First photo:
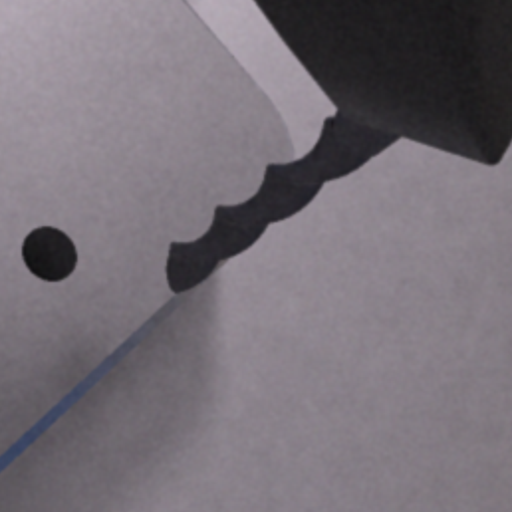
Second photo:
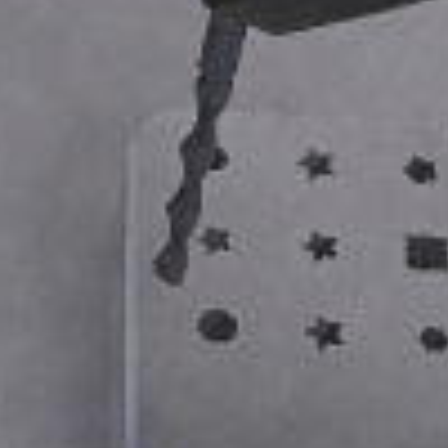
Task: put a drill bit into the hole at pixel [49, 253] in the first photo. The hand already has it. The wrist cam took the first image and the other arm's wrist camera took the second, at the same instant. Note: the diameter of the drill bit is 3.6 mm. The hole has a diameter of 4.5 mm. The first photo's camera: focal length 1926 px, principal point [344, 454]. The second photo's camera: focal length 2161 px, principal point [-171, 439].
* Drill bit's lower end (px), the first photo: [176, 269]
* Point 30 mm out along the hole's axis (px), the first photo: [201, 113]
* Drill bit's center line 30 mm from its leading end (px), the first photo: [348, 138]
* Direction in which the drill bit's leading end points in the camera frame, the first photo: [-0.42, 0.18, 0.89]
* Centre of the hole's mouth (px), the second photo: [217, 326]
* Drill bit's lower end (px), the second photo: [167, 275]
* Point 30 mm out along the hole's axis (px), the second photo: [267, 158]
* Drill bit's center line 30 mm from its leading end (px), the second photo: [214, 79]
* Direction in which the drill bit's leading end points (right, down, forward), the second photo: [-0.02, 0.55, 0.84]
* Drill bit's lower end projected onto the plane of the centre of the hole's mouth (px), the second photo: [152, 333]
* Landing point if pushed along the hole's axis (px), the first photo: [122, 311]
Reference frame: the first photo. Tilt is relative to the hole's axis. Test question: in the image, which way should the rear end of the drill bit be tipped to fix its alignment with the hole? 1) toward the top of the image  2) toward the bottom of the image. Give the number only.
1
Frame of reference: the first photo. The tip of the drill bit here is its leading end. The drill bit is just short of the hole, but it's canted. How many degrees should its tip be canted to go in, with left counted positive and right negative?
+2°
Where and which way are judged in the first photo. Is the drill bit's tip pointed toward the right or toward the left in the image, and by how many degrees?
Toward the right, 2°
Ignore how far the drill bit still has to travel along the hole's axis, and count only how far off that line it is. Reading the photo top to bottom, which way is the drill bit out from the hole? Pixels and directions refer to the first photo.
Toward the bottom
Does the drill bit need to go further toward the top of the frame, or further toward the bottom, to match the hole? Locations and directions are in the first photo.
Further toward the top
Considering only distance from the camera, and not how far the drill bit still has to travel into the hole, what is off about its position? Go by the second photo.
It is too close to the camera
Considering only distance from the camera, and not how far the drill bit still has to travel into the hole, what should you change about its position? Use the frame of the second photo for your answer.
Move it farther from the camera
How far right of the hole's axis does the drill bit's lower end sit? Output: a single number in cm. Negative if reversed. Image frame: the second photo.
-0.65
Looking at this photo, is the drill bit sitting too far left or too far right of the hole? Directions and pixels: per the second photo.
It's sitting too far left.
